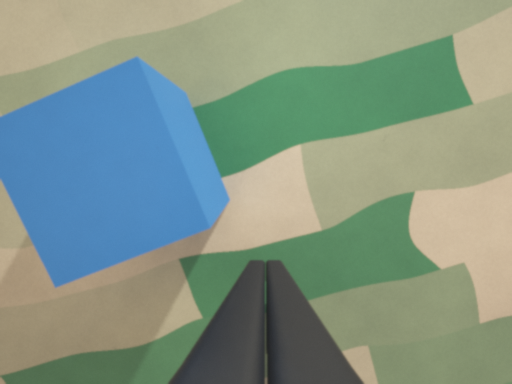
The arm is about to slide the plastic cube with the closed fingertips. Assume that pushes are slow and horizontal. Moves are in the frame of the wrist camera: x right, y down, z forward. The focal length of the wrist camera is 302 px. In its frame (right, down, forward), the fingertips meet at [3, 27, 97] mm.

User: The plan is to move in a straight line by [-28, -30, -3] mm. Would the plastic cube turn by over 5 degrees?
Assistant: Yes.

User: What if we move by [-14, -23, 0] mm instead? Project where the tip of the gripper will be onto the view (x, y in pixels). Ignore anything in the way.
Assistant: [222, 203]

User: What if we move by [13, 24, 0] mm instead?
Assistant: [306, 350]

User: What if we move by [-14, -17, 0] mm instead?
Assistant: [223, 223]
